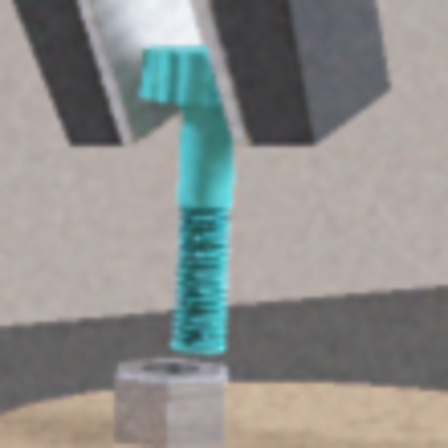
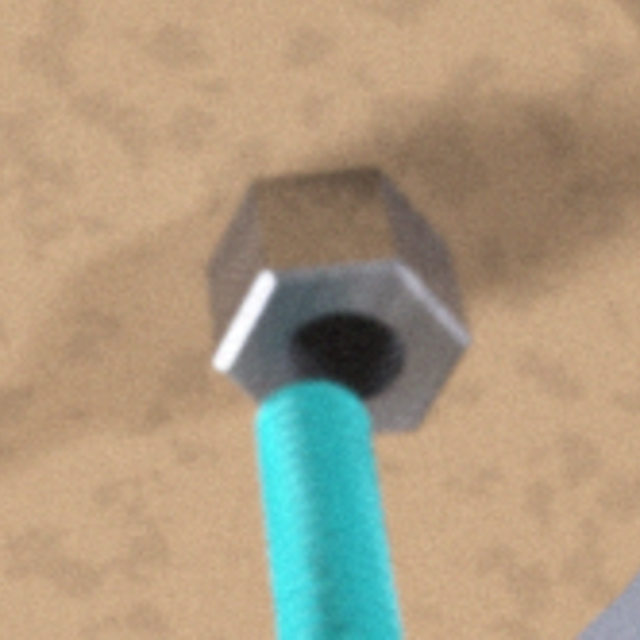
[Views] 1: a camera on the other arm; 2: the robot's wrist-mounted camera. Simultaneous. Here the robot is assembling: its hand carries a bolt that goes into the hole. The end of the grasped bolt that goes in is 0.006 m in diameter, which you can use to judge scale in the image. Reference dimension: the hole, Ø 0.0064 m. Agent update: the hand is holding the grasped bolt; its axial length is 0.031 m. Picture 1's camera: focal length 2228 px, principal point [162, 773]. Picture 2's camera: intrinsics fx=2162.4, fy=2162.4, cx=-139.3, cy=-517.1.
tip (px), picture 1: [198, 348]
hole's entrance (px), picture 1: [170, 368]
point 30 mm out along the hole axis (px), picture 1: [177, 80]
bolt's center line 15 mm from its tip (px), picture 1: [204, 207]
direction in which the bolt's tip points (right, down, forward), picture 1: [-0.04, 0.93, 0.37]
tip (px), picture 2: [312, 422]
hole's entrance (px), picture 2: [344, 358]
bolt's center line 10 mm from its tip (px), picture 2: [332, 583]
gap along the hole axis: 2.2 mm
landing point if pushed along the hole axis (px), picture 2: [307, 391]
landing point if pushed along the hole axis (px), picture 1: [197, 367]
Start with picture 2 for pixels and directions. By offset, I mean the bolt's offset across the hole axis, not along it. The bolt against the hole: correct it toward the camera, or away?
toward the camera
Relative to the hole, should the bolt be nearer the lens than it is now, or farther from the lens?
Nearer
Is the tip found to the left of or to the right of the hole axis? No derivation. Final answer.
left
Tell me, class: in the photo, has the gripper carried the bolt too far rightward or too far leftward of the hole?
It has carried it too far leftward.
